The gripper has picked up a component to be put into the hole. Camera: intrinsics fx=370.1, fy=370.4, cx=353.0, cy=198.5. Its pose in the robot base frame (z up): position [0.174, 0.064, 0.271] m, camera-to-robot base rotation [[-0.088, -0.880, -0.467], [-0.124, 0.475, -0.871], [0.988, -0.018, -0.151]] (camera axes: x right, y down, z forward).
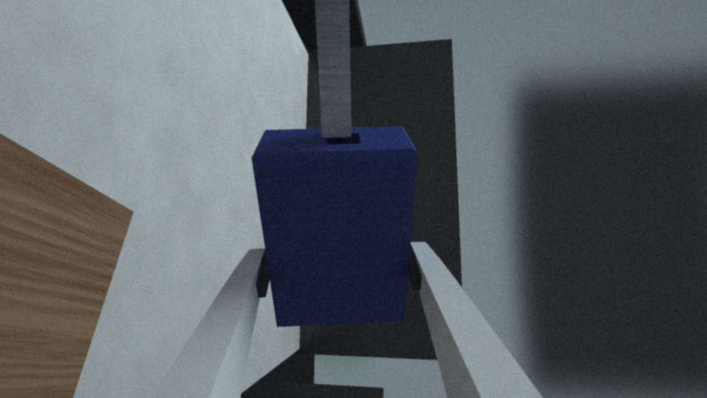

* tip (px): (336, 134)
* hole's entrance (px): (343, 138)
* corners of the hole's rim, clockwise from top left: (327, 133), (358, 132), (360, 143), (327, 144)
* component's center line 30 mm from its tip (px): (332, 5)
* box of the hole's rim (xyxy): [327, 132, 360, 144]
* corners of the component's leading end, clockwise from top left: (322, 130), (350, 129), (351, 137), (322, 138)

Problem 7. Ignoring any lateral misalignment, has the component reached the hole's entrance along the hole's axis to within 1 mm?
yes
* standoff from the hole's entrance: 0.7 mm
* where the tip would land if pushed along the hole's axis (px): (336, 136)
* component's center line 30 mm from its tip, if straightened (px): (332, 5)

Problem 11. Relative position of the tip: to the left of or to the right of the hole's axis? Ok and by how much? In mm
left, 1.7 mm

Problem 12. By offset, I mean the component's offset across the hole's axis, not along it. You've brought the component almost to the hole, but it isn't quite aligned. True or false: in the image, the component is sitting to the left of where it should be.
True

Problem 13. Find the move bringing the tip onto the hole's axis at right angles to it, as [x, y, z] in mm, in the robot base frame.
[-0.2, 1.2, 2.0]

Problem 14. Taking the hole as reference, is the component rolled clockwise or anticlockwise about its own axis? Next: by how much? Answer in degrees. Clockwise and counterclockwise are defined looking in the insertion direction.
clockwise, 1°

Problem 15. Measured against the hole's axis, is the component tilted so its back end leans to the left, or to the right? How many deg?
0°

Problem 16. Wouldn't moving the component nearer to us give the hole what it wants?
Yes

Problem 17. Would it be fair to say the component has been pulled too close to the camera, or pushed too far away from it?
pushed

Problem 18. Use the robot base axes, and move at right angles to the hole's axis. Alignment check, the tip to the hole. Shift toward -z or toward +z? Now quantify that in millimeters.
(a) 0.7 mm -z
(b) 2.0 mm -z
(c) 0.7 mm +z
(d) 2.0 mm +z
d

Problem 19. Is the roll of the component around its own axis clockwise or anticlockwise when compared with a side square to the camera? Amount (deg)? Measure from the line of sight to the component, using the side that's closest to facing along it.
0°

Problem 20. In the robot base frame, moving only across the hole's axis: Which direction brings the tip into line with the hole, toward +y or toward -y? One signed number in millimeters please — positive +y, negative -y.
1.2

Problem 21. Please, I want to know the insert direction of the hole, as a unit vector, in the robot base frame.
[-1.00, 0.00, -0.08]
